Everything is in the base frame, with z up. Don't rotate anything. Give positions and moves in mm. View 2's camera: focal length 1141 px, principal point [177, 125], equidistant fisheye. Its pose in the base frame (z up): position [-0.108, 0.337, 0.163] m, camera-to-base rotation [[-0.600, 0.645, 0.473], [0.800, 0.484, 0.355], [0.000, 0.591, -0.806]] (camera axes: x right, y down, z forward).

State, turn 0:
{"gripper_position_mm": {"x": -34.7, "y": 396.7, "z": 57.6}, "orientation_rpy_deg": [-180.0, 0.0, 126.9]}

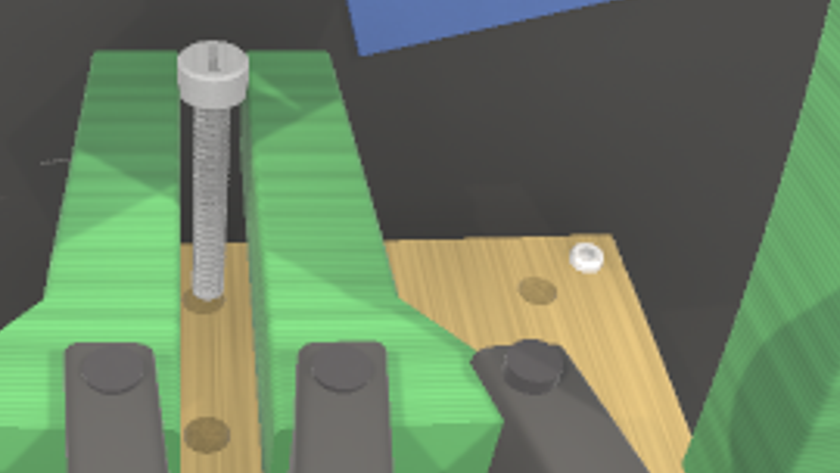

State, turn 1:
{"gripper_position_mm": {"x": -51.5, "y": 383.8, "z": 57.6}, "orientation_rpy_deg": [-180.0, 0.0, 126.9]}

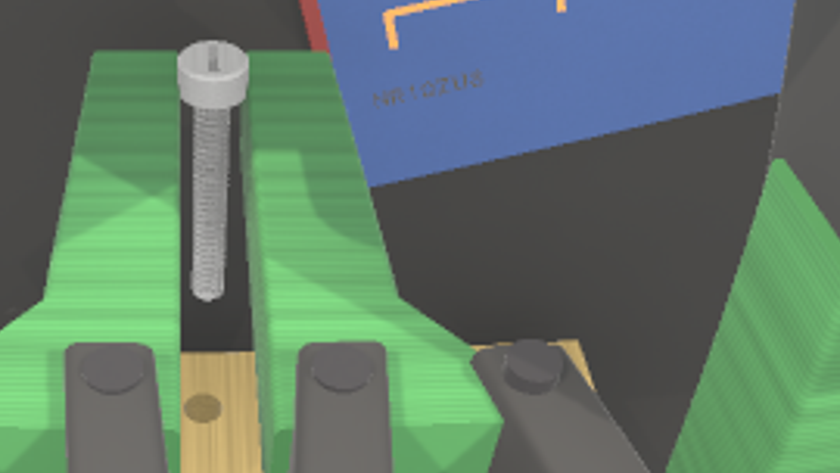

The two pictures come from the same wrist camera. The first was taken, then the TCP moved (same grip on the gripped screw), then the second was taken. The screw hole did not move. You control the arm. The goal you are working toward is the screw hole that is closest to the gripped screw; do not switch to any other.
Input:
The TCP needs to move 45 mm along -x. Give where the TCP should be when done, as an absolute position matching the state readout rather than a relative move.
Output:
{"x": -96.5, "y": 383.8, "z": 57.6}
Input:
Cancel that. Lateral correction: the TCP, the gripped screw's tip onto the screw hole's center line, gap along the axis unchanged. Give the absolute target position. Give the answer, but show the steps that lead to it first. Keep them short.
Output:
Now at {"x": -51.5, "y": 383.8, "z": 57.6}
Move by {"x": 0.3, "y": -0.4, "z": -0.1}
x: -51.5 + 0.3 = -51.2
y: 383.8 - 0.4 = 383.4
z: 57.6 - 0.1 = 57.5
=> {"x": -51.2, "y": 383.4, "z": 57.5}
